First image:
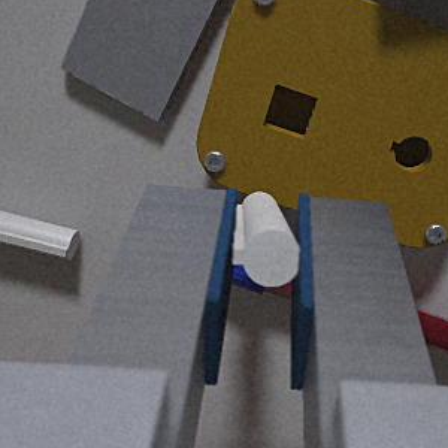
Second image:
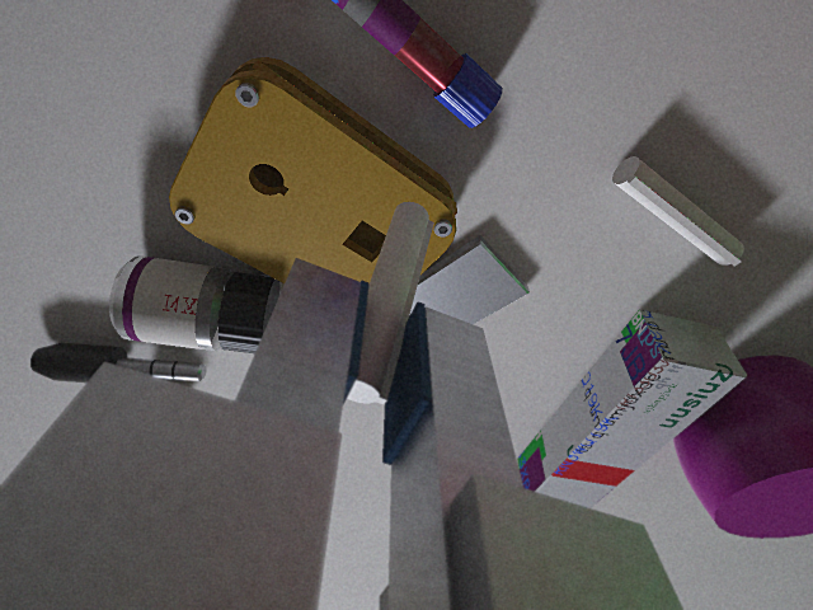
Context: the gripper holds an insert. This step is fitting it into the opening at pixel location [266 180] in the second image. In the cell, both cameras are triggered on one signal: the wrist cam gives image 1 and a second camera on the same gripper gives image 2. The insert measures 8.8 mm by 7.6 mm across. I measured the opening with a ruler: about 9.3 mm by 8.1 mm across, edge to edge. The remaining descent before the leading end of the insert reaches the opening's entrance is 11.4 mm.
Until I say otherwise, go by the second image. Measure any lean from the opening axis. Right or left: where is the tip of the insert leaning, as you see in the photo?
right
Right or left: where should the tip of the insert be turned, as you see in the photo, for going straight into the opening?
left
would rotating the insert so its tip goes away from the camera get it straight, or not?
yes
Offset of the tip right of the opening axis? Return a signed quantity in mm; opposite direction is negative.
32.9
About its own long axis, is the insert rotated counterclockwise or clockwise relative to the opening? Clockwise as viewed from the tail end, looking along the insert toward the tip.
Counterclockwise
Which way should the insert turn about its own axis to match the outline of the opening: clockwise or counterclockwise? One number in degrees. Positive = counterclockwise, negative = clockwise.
-14
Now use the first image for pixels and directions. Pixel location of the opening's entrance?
x=413, y=154
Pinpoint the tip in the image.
x=259, y=210
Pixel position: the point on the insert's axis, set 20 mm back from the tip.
x=264, y=227
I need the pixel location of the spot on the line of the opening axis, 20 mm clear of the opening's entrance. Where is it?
x=431, y=182
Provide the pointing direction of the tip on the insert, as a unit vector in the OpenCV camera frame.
[-0.11, -0.14, 0.98]
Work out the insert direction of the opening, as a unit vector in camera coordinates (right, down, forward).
[0.02, -0.35, 0.94]
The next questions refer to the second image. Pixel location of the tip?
x=411, y=215
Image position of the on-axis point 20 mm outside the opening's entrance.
x=243, y=228
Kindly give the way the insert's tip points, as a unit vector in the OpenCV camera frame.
[0.21, -0.77, 0.60]
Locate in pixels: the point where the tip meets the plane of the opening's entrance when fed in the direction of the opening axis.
x=412, y=189
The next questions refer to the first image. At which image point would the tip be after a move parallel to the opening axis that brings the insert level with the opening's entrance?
x=264, y=192
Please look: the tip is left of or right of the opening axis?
Left
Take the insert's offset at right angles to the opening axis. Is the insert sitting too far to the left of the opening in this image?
Yes
